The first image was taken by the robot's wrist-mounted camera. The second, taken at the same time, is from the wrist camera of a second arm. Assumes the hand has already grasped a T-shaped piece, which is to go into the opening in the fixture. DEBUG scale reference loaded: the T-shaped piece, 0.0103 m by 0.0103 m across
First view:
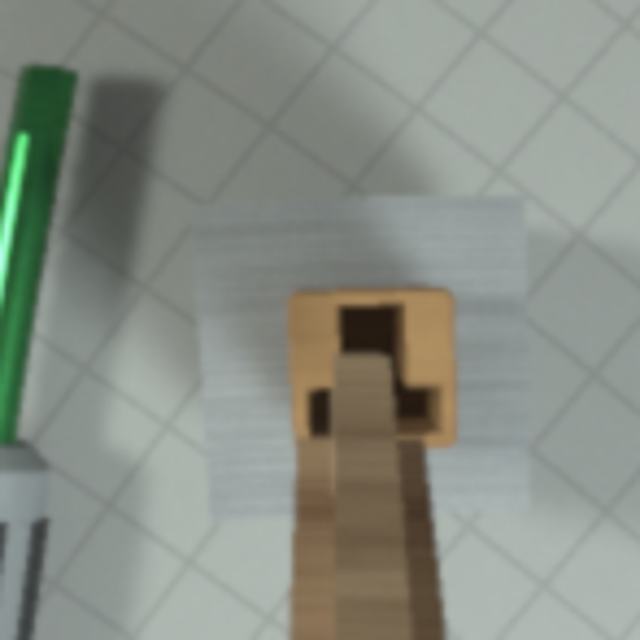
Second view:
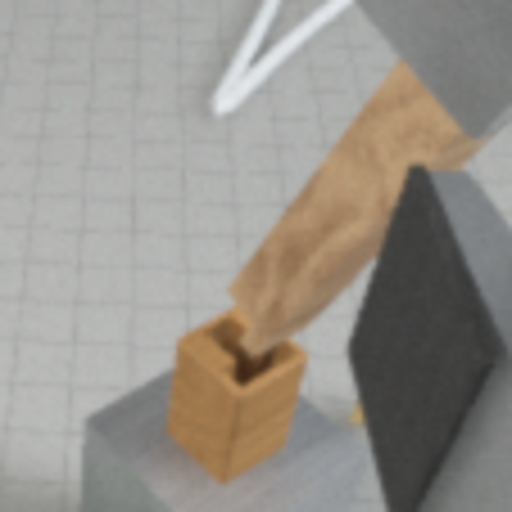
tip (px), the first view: (361, 412)
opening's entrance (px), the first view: (373, 370)
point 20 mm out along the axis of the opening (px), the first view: (384, 386)
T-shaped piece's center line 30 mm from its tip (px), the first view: (368, 620)
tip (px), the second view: (258, 313)
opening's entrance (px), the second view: (243, 346)
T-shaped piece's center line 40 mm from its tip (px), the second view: (393, 154)
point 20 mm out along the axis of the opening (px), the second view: (262, 247)
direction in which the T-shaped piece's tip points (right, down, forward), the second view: [-0.18, 0.43, 0.88]
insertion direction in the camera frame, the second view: [0.01, 0.69, 0.72]
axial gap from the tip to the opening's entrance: 10.2 mm
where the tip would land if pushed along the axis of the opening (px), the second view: (248, 361)
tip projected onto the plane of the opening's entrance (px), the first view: (357, 401)
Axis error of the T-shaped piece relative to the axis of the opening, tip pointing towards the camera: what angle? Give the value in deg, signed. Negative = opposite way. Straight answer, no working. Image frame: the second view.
-14
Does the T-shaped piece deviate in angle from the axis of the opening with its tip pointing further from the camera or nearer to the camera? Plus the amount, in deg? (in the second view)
further, 14 degrees
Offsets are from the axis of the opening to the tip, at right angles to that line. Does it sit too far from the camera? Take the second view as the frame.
No.
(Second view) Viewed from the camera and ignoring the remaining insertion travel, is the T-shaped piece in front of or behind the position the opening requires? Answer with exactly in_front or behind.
in_front
